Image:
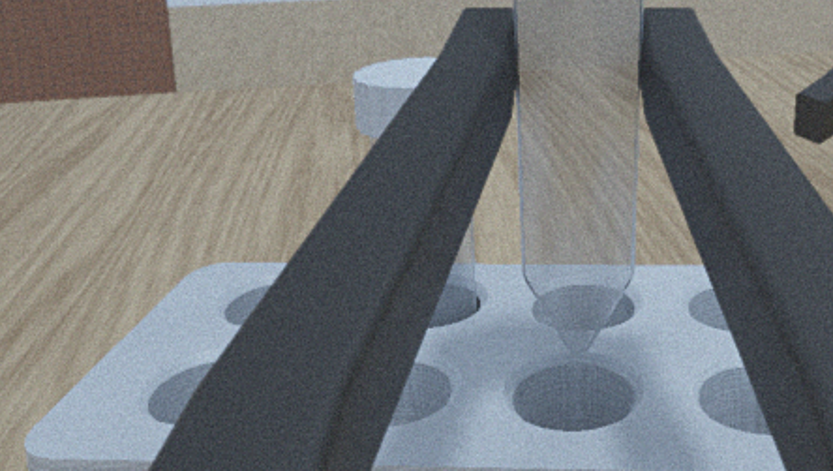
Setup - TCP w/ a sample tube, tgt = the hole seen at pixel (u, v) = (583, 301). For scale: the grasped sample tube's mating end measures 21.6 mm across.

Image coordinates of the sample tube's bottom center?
(578, 343)
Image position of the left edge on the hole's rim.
(531, 302)
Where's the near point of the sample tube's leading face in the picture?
(578, 353)
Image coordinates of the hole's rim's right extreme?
(634, 299)
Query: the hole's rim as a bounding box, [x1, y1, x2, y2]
[531, 278, 634, 326]
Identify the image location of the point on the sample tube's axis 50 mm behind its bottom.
(578, 130)
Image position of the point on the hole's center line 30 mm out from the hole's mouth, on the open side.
(580, 174)
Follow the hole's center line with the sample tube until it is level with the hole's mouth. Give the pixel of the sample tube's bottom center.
(578, 357)
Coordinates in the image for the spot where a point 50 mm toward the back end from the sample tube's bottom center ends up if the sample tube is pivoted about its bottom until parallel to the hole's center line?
(573, 101)
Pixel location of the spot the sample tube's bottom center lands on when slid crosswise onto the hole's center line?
(583, 288)
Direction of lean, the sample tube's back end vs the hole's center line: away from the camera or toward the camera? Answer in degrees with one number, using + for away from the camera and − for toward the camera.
-15
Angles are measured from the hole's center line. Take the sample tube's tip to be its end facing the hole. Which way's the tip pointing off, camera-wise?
Away from the camera.
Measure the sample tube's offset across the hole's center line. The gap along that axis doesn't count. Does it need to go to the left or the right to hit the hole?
right
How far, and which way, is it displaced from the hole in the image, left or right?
1.2 mm left
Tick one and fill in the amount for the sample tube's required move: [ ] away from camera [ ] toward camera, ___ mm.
Away from camera, 23.8 mm
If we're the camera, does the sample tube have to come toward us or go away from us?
away from us
